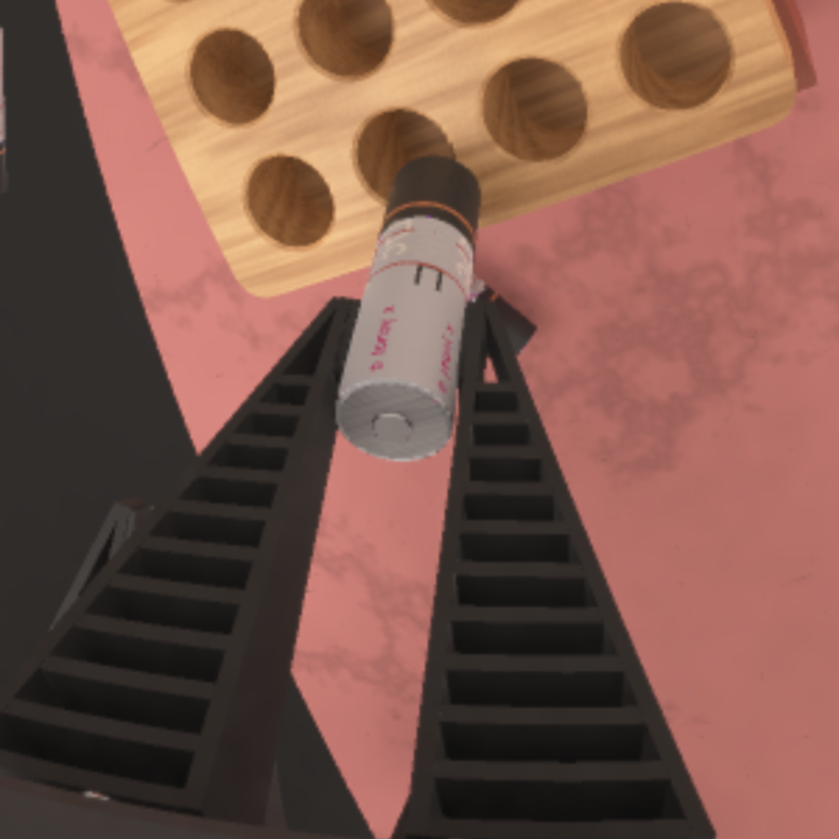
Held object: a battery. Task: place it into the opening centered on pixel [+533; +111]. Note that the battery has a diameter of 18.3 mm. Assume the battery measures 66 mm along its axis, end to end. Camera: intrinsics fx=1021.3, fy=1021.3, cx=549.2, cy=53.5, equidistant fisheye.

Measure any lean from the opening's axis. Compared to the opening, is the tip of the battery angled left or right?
Left.
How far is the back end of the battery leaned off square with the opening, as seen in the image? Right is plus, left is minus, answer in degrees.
11°
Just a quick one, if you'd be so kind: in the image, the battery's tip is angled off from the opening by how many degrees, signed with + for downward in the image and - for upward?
-13°
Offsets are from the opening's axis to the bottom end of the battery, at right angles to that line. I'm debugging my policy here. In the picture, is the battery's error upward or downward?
Downward
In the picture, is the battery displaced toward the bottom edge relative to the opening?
Yes
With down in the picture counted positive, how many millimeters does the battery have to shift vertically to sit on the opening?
-17.6 mm
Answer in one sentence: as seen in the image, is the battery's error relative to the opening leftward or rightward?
Its error is leftward.
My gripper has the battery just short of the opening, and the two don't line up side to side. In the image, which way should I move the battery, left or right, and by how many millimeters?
Right, 19.6 mm
